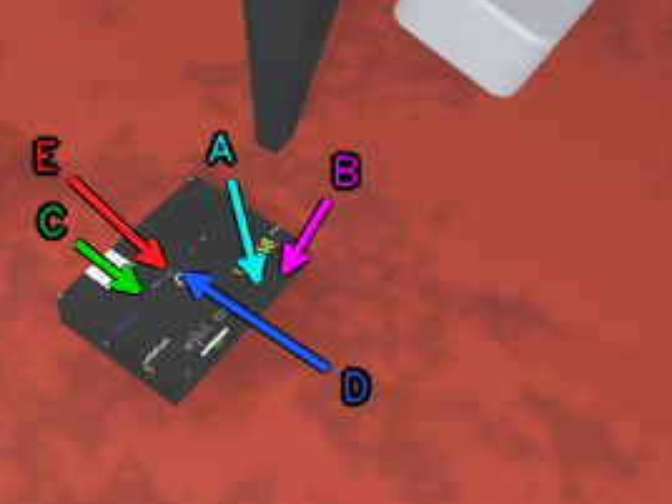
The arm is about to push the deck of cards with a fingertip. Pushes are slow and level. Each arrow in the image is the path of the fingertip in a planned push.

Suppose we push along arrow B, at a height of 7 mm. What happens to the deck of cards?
It slides, and turns clockwise by about 10° (seen from above).
